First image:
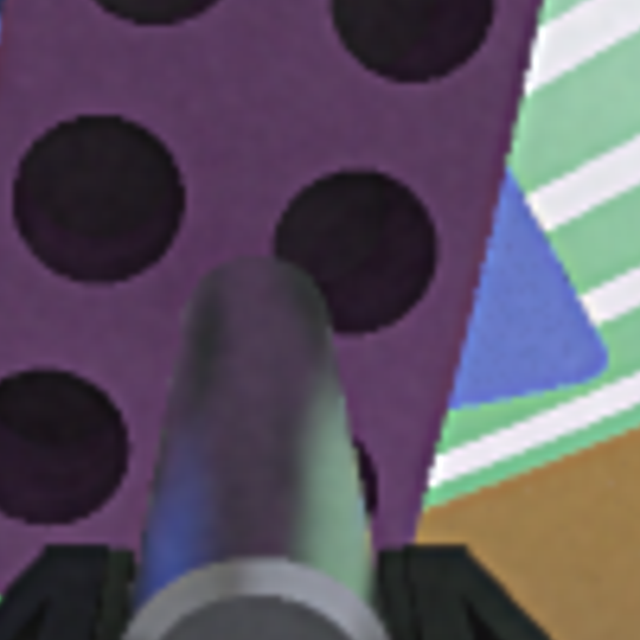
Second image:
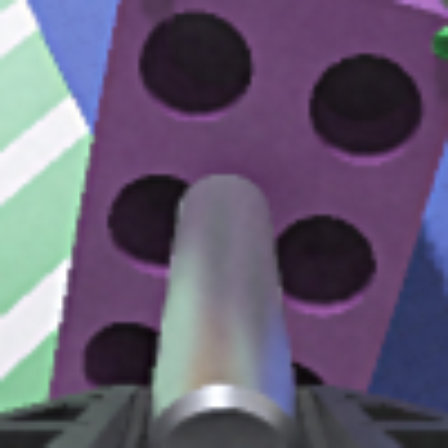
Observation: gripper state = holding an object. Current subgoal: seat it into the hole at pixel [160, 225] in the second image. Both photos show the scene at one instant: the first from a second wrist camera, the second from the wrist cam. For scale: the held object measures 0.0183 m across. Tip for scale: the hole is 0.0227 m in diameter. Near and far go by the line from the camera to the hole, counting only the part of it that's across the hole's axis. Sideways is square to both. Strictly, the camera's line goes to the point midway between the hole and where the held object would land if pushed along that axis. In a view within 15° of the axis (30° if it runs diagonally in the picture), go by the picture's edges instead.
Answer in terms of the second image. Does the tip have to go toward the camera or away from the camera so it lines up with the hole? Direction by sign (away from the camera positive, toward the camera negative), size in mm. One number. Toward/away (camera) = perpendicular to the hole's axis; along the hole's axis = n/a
11.3
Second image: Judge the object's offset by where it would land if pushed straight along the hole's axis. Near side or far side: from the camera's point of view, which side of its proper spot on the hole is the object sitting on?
Near side
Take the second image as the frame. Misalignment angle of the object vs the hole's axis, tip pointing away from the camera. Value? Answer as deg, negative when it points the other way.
4
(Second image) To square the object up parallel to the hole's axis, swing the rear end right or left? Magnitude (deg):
Left, 5 deg
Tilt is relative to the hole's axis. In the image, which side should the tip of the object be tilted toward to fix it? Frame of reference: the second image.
Right
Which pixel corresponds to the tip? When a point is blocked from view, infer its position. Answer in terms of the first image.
(255, 322)
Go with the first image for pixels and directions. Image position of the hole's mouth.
(355, 253)
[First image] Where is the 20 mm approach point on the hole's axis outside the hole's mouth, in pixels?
(384, 283)
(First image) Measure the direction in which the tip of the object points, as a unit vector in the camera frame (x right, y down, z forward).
[0.00, -0.05, 1.00]
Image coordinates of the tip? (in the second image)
(224, 216)
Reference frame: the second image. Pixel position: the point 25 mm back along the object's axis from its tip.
(224, 259)
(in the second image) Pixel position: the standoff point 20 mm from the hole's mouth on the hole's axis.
(144, 260)
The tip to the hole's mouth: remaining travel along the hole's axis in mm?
Unclear at this size: probably 2 to 25 mm. A closer look would settle it.
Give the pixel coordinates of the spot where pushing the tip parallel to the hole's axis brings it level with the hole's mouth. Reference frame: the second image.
(229, 198)
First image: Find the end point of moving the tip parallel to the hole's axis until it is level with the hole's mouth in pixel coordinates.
(246, 303)
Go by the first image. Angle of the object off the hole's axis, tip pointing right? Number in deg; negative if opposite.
6
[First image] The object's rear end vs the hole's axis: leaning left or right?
Left
